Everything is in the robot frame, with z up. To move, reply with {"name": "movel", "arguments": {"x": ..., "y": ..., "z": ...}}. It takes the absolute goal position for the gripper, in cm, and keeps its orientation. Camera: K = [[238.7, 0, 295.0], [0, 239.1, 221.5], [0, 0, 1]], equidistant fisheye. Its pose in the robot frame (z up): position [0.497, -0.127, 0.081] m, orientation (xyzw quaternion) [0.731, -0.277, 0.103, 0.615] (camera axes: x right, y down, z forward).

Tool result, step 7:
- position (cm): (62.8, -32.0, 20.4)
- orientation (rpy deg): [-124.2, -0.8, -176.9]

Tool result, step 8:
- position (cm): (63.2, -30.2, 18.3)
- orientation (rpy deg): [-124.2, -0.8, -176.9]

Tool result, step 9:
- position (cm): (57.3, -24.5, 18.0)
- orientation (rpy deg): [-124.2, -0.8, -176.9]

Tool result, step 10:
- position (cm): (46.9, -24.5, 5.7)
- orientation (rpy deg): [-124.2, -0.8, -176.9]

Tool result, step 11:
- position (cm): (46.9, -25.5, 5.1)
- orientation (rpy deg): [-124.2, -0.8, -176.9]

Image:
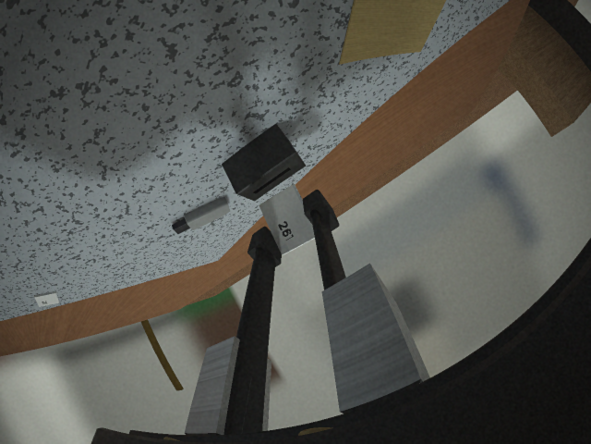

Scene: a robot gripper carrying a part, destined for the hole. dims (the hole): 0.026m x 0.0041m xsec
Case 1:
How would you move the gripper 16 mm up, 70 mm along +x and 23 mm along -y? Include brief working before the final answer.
Now at (46.9, -25.5, 5.1)
Move by (7.0, -2.3, 1.6)
x: 46.9 + 7.0 = 53.9
y: -25.5 - 2.3 = -27.8
z: 5.1 + 1.6 = 6.7
Final answer: {"name": "movel", "arguments": {"x": 53.9, "y": -27.8, "z": 6.7}}
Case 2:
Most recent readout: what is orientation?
[-124.2, -0.8, -176.9]
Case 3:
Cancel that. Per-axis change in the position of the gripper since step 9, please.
(-10.4, -1.0, -12.9)
